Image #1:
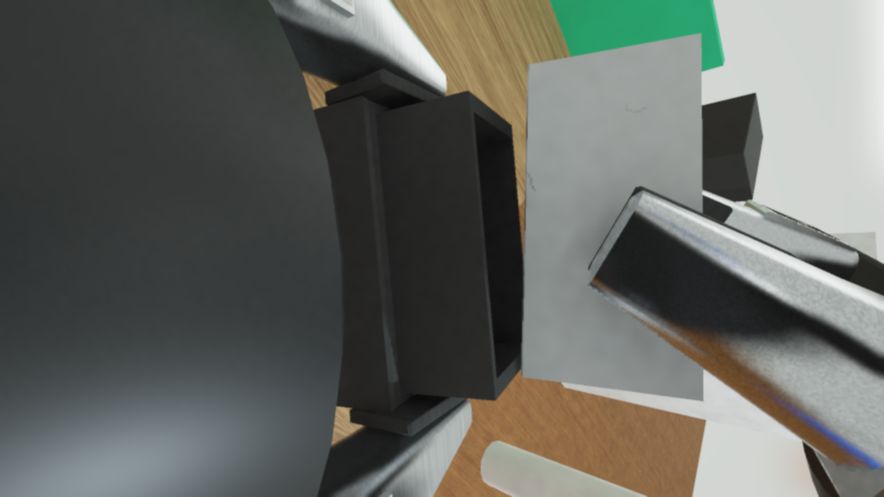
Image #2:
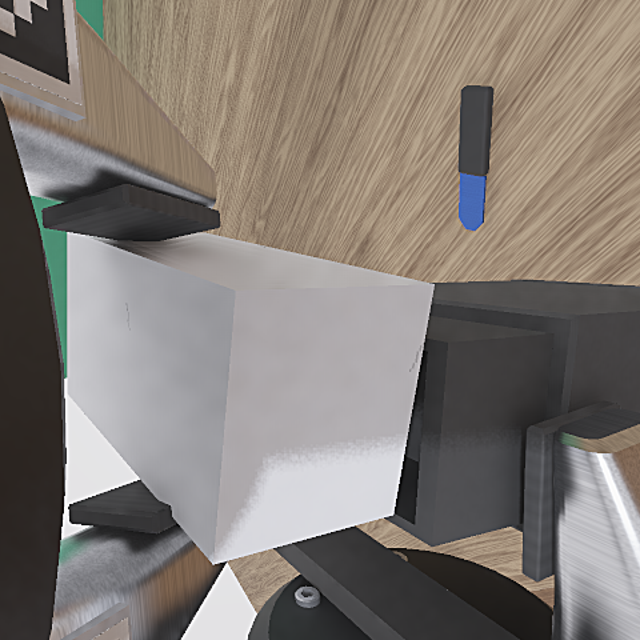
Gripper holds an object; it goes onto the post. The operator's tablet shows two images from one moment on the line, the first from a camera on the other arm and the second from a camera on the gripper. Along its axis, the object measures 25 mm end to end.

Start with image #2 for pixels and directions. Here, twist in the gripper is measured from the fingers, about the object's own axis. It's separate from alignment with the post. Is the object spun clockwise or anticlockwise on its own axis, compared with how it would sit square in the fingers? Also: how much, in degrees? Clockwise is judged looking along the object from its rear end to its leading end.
18° clockwise
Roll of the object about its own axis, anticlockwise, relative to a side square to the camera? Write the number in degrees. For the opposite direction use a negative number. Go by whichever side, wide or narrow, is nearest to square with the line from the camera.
-18
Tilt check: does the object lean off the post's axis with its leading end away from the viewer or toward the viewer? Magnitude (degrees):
4° away
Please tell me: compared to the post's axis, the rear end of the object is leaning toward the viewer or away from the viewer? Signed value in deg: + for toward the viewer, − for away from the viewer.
4
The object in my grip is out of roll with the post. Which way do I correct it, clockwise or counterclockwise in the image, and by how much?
Counterclockwise, by 7°.
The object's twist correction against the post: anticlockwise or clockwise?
The twist correction is anticlockwise.
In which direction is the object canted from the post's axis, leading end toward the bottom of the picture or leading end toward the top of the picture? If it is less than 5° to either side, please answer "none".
none
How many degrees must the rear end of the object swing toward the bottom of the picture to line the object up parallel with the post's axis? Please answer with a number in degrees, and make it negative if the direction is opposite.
-1
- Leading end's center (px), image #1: (540, 227)
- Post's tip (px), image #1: (504, 243)
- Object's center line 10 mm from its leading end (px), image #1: (595, 226)
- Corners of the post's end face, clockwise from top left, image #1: (468, 90), (511, 125), (531, 355), (495, 400)
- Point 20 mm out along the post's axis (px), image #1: (625, 233)
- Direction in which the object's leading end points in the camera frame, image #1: [-0.91, 0.00, 0.42]
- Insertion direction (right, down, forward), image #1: [-0.90, 0.07, 0.43]
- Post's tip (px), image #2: (317, 399)
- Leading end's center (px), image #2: (281, 345)
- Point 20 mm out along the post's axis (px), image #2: (195, 414)
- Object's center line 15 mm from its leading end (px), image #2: (192, 353)
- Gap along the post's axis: 5 mm
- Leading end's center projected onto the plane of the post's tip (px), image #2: (310, 343)
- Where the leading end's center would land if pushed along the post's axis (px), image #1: (515, 229)
